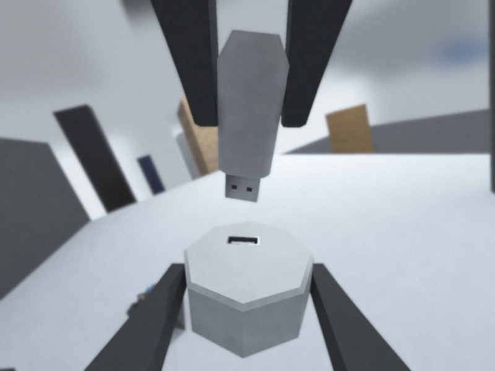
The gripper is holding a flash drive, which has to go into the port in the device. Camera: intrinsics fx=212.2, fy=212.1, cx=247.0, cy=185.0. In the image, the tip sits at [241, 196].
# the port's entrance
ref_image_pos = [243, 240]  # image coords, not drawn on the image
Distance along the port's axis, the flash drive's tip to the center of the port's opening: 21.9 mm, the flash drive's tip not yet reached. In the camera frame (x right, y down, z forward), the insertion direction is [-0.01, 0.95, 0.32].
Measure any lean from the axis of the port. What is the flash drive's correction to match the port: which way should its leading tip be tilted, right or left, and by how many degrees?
Right, 4 degrees
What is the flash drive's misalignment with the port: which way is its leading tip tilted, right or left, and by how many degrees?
Left, 4 degrees
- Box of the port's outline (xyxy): [227, 236, 258, 244]
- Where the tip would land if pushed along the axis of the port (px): [241, 246]
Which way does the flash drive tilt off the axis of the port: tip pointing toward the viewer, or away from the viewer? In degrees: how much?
19° away
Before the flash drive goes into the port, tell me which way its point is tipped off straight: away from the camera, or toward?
Away
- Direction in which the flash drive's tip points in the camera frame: [-0.08, 0.79, 0.61]
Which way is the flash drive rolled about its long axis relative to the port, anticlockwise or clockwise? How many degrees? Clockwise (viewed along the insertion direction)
5° clockwise
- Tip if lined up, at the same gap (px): [242, 192]
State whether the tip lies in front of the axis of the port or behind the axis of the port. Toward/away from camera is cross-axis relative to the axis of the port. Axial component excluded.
In front
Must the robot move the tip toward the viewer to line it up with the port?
No
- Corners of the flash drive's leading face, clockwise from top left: [227, 190], [258, 195], [257, 203], [224, 197]
